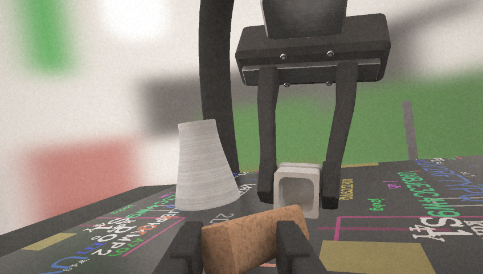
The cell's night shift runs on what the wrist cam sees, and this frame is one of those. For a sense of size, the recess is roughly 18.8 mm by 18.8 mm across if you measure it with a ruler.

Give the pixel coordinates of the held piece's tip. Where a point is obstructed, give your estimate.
(290, 224)
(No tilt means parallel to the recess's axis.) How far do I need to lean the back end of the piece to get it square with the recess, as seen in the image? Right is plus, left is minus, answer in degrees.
25°
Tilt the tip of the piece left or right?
Left
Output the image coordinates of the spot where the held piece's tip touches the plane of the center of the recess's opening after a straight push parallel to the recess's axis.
(295, 208)
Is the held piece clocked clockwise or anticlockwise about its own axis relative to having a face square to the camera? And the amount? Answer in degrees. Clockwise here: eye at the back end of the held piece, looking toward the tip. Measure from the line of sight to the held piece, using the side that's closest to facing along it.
Clockwise, 8°
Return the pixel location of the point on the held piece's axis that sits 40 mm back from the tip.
(229, 246)
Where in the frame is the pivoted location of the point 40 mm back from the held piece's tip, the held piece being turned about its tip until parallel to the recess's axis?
(275, 271)
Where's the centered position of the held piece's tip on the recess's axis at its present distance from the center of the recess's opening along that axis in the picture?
(290, 208)
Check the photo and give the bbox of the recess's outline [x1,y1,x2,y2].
[278, 176, 314, 213]
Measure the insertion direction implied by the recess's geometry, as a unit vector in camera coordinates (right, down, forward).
[0.29, -0.05, 0.95]
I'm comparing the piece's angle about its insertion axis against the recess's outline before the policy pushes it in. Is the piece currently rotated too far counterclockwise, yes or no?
Yes.
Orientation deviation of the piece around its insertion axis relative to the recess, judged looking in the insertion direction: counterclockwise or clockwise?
counterclockwise
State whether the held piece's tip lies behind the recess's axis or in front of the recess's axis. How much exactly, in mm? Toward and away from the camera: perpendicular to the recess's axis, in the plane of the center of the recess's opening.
Behind, 7 mm
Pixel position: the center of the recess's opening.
(295, 194)
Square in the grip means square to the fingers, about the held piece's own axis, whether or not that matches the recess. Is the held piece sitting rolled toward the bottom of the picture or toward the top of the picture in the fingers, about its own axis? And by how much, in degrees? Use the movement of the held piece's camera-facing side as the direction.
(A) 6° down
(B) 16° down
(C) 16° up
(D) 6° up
C
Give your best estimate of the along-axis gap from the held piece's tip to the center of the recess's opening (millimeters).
24 mm
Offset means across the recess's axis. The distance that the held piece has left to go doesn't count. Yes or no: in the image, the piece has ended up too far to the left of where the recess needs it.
No
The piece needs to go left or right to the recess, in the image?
Left
